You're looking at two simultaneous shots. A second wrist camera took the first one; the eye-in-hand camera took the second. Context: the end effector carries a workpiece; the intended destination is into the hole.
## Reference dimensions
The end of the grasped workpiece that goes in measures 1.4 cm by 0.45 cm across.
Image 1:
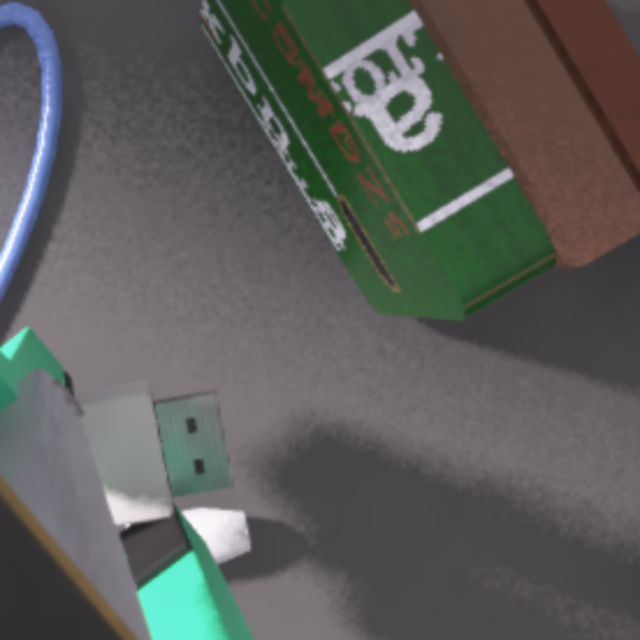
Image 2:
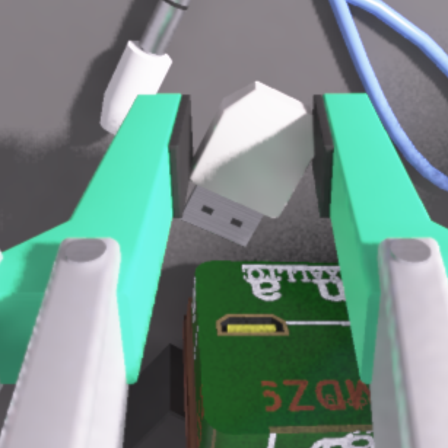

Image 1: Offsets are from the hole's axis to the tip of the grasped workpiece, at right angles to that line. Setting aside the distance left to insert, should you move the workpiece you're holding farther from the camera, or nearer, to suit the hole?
Farther
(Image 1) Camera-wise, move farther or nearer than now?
Farther
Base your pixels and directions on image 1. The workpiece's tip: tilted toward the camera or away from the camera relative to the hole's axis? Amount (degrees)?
0 degrees
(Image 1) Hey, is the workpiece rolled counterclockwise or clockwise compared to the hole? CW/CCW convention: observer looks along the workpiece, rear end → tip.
Clockwise
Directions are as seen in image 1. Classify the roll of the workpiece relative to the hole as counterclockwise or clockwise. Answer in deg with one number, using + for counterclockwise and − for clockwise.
-7
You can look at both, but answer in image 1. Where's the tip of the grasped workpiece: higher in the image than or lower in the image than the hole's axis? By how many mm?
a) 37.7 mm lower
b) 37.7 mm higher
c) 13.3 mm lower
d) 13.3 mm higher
c
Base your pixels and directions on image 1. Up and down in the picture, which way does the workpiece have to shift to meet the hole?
Up
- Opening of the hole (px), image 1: (366, 243)
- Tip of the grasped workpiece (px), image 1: (224, 436)
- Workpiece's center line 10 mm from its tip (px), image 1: (155, 448)
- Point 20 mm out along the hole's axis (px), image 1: (245, 317)
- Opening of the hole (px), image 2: (251, 324)
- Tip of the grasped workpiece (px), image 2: (212, 228)
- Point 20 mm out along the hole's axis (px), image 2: (262, 253)
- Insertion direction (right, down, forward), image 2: [-0.12, 0.91, 0.39]
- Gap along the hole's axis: 31.8 mm
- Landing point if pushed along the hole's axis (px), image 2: (199, 351)
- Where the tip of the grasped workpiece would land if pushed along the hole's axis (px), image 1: (426, 318)
